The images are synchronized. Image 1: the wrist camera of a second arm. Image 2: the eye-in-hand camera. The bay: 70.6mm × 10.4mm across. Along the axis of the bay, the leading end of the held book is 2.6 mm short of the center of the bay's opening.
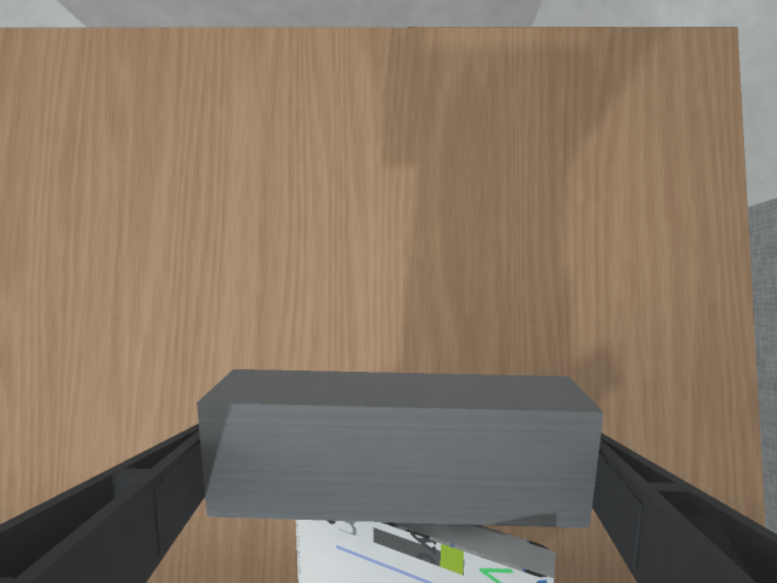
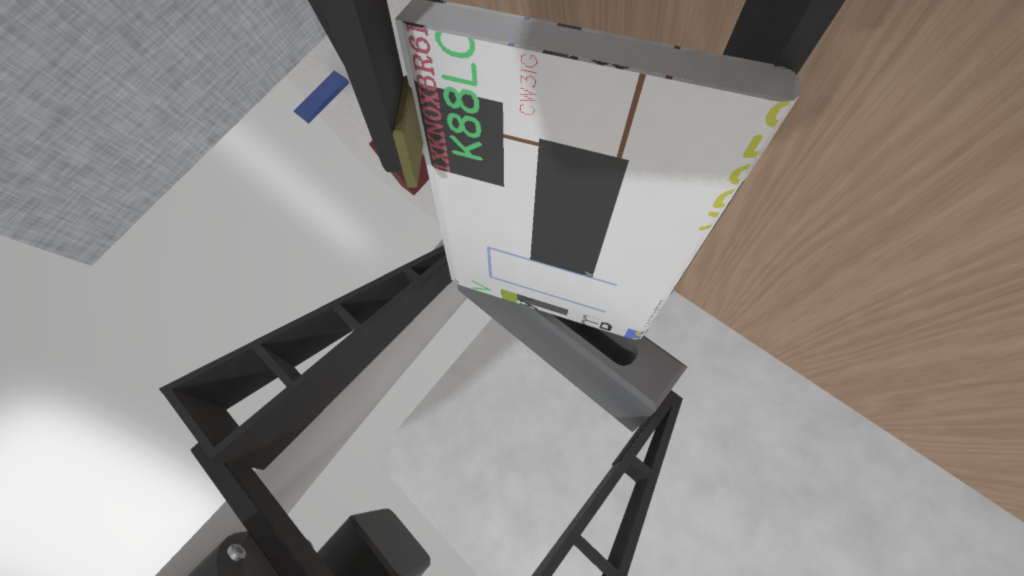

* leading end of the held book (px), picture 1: (411, 517)
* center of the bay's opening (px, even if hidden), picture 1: (410, 500)
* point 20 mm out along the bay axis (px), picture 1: (409, 564)
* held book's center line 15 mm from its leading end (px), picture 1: (410, 566)
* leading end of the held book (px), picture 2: (547, 299)
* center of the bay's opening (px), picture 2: (551, 298)
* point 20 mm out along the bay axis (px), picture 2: (557, 267)
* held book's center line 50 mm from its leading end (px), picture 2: (561, 204)
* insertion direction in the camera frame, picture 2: [0.00, 0.50, 0.86]
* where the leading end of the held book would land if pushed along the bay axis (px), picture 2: (546, 303)
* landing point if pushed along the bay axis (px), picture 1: (411, 508)
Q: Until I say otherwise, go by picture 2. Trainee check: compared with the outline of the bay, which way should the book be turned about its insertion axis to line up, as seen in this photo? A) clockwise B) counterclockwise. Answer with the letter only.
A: A
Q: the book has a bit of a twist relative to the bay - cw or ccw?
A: ccw
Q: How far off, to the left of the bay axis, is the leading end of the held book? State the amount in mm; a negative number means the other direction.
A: 1.6
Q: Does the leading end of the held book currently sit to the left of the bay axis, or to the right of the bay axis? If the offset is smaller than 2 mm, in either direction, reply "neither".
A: neither
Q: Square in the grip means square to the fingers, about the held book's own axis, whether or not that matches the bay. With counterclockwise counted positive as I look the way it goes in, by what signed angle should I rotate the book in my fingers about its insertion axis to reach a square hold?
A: 19.8°
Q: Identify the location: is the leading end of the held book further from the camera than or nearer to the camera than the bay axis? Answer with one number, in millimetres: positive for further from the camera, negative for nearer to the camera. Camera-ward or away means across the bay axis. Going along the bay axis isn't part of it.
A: -2.4
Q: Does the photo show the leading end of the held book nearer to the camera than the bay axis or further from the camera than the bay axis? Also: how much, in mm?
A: nearer, 2.4 mm
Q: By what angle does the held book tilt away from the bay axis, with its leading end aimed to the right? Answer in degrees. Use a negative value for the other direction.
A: 0.0
